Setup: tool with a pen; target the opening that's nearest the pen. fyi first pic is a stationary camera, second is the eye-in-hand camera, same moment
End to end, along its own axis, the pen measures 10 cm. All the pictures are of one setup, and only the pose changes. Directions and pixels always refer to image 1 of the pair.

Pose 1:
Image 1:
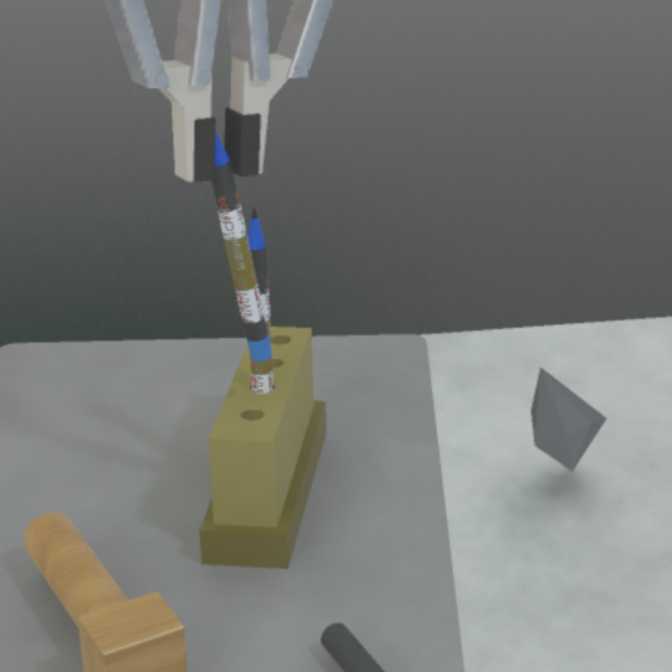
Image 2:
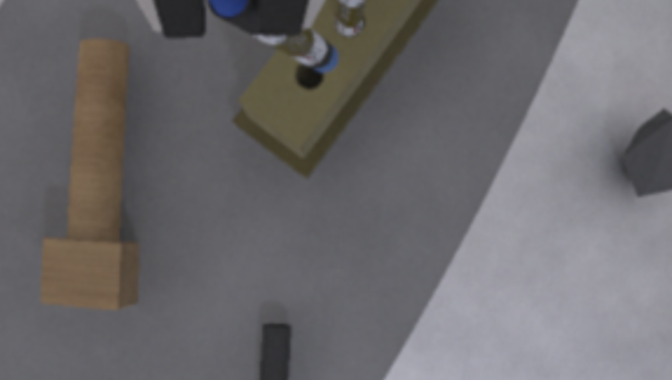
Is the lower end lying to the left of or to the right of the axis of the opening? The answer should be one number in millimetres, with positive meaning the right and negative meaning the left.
+4

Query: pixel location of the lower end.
(261, 356)

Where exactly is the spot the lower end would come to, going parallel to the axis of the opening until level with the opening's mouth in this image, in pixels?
(264, 410)

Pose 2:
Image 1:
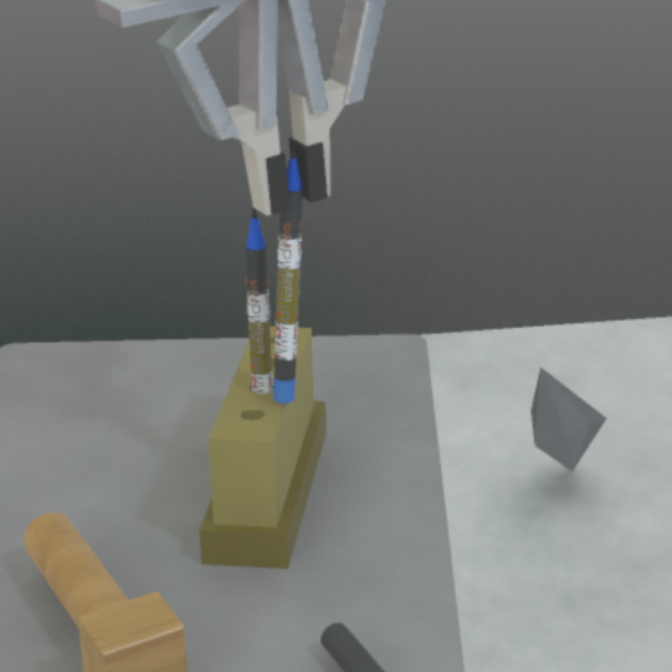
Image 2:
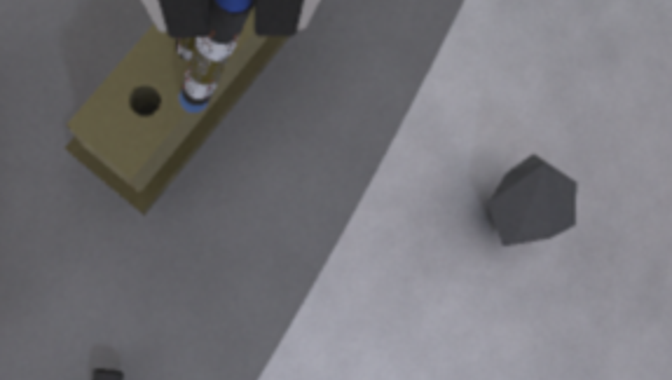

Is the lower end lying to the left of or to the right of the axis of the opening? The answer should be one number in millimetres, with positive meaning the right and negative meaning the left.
+12

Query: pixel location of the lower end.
(283, 400)

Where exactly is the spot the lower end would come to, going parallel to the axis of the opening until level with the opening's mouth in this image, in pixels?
(283, 404)

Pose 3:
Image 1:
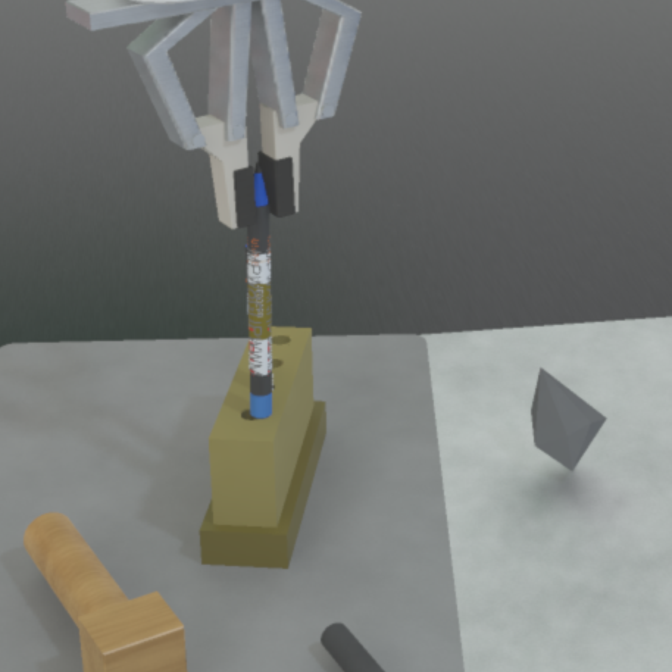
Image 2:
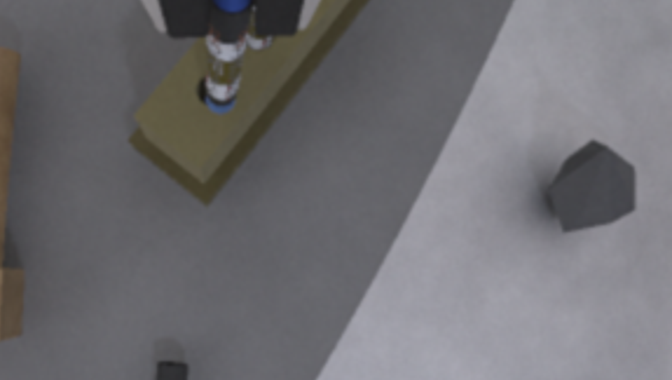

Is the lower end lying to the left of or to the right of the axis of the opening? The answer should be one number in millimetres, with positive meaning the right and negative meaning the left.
+3

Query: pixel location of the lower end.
(261, 415)

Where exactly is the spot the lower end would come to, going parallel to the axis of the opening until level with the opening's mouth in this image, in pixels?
(261, 415)

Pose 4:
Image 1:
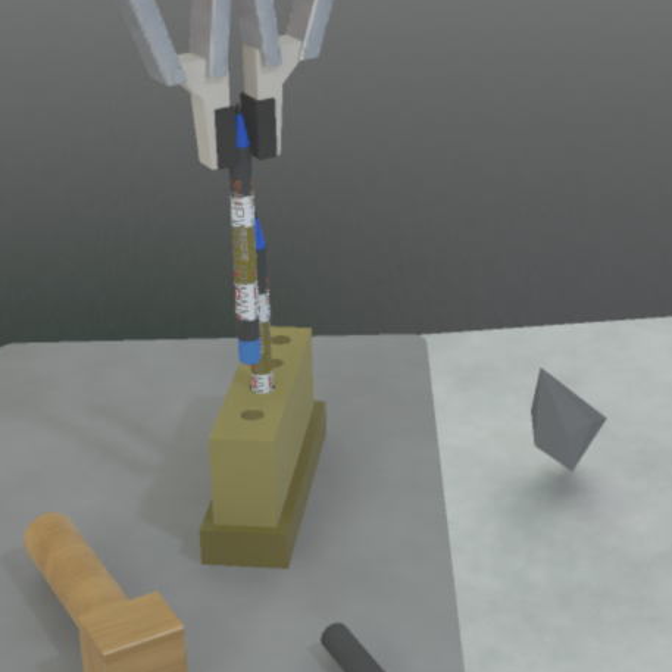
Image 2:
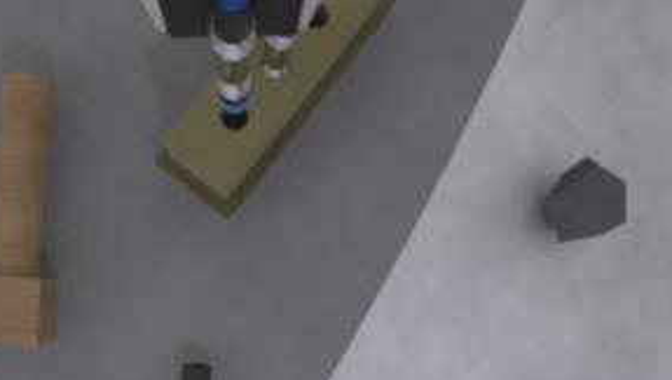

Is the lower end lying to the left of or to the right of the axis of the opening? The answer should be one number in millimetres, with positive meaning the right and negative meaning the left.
0

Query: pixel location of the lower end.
(250, 361)

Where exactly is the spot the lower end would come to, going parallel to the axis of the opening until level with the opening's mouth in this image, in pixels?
(252, 413)

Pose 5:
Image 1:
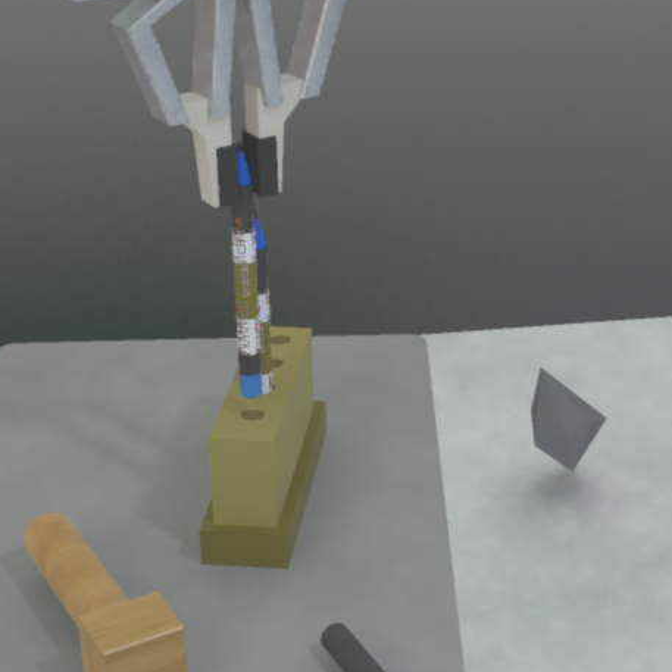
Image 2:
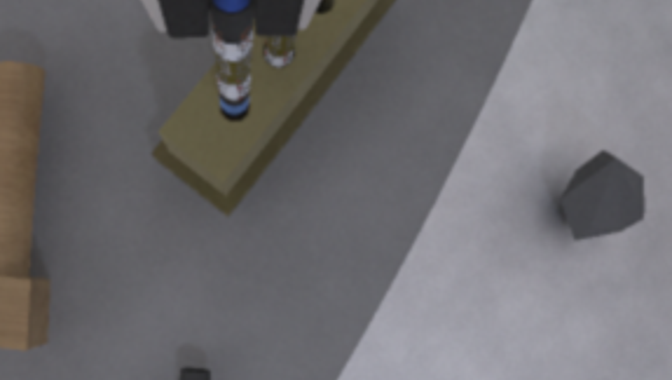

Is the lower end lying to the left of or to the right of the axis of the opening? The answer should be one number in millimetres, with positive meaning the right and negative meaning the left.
0

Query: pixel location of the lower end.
(251, 394)

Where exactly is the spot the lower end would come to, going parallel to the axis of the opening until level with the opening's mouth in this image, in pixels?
(252, 414)
